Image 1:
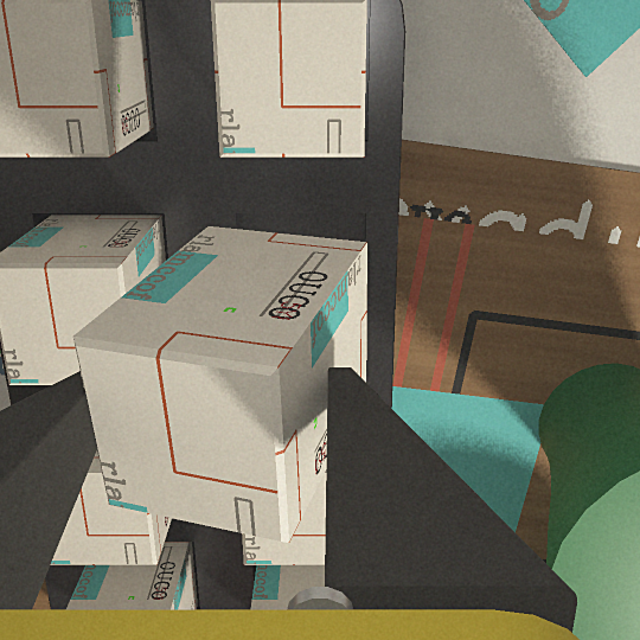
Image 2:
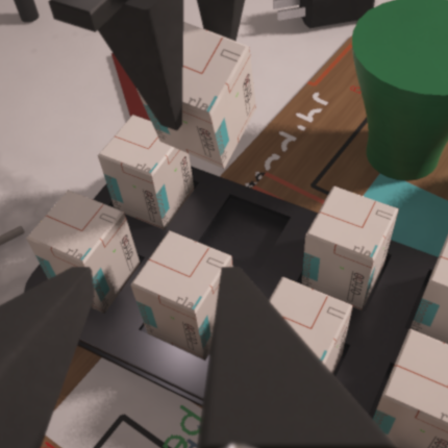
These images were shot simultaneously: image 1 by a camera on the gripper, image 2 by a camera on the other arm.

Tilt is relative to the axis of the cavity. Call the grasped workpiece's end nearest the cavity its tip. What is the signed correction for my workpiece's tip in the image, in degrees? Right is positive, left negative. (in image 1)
-16°
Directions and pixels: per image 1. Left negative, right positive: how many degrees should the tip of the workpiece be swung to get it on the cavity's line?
-16°
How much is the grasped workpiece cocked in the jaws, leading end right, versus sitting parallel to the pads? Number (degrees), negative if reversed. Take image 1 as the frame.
17
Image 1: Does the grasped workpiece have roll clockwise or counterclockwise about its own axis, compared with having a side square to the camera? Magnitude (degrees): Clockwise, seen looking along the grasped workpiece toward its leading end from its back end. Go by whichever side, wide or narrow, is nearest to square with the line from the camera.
36° counterclockwise
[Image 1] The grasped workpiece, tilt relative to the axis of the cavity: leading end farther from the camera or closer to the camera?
Closer
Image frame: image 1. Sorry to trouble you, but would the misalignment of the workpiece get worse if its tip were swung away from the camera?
No
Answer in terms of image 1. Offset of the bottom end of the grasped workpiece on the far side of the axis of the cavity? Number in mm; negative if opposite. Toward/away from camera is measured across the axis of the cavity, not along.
-14.9
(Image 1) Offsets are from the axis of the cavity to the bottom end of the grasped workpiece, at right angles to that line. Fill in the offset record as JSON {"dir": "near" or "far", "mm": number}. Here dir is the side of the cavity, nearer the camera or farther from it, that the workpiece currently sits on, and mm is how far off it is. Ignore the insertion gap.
{"dir": "near", "mm": 14.9}
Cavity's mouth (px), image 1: (301, 276)
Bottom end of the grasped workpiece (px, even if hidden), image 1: (291, 307)
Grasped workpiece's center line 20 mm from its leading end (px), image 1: (250, 358)
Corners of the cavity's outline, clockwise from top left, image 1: (234, 213), (366, 213), (364, 335), (240, 335)
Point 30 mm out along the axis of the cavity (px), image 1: (296, 316)
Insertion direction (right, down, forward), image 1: [0.00, -0.41, 0.91]
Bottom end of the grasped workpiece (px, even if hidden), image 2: (208, 126)
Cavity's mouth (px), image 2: (244, 229)
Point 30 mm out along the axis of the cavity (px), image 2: (242, 190)
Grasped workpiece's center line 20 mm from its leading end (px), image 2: (202, 101)
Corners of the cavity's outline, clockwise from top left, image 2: (230, 193), (291, 216), (260, 268), (196, 243)
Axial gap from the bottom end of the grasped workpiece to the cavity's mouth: 63.8 mm
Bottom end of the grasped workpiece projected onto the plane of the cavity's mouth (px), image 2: (218, 218)
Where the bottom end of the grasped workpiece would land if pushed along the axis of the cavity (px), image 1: (302, 222)
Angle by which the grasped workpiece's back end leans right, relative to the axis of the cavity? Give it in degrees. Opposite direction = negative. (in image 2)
-4
